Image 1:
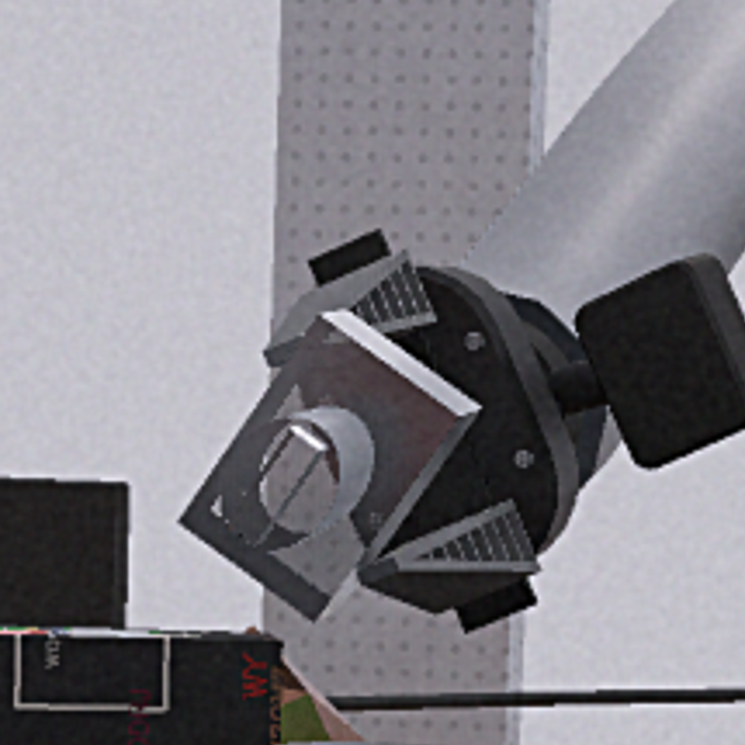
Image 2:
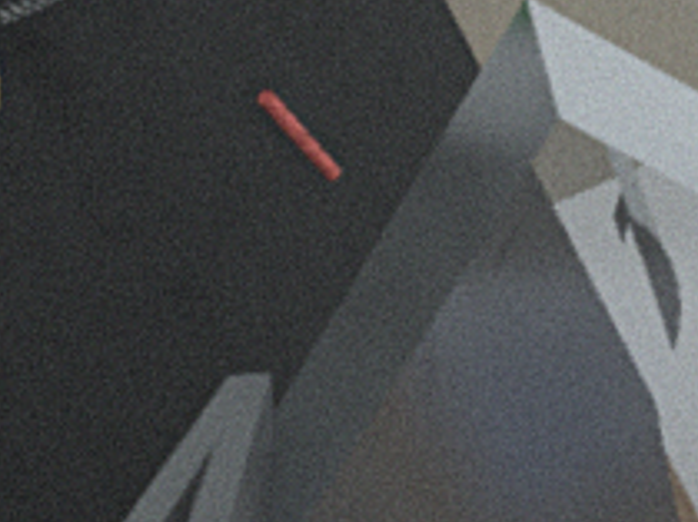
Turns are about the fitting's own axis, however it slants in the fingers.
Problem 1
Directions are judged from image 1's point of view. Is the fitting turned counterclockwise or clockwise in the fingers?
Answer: counterclockwise
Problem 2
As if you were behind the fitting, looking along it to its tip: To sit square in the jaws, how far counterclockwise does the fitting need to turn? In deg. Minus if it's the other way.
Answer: 31
